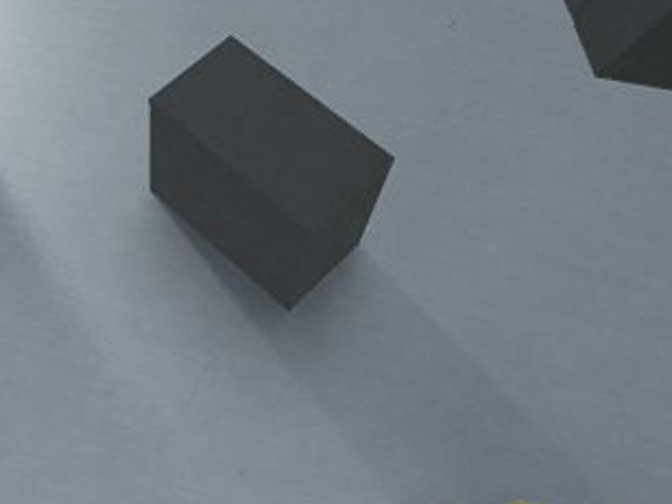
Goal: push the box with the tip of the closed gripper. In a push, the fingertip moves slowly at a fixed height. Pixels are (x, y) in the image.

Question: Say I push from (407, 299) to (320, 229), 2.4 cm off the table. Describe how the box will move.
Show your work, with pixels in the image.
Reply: In the image, it goes mostly left.
The center of mass is at (260, 176). Projected to the push's height, it's at (259, 180).
The push's line passes through the center of mass.
Pushing left, through the center of mass, slides it with almost no turn.
Answer: It slides along with almost no turn.
